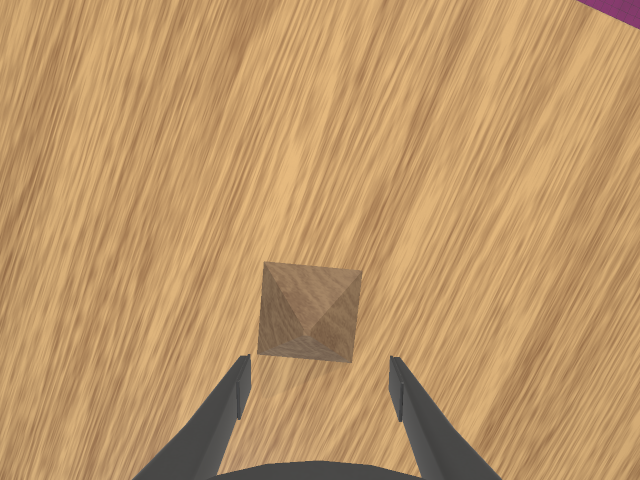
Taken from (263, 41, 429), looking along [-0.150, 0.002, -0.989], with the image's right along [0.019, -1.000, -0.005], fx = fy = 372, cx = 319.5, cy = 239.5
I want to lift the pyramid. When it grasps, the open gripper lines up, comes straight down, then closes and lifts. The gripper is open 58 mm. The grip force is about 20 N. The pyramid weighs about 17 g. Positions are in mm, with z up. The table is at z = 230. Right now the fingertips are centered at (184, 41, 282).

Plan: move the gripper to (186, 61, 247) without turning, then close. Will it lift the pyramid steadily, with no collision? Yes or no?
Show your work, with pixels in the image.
Open fingertips: (224, 334) and (337, 335)
Their height above the table: 17 mm
Way in: clear.
The fingers overlap it by 10 mm from their tips.
They meet a corner or a slope.
That's too steep for friction to hold.
Answer: No

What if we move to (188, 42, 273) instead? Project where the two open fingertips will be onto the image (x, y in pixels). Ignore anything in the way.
(252, 353) and (383, 355)

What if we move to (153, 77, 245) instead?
(196, 389) and (304, 390)

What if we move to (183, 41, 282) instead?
(251, 375) and (388, 376)
